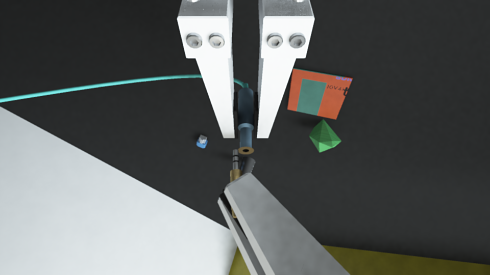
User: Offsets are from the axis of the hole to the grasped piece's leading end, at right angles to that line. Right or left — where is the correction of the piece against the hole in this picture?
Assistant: Right
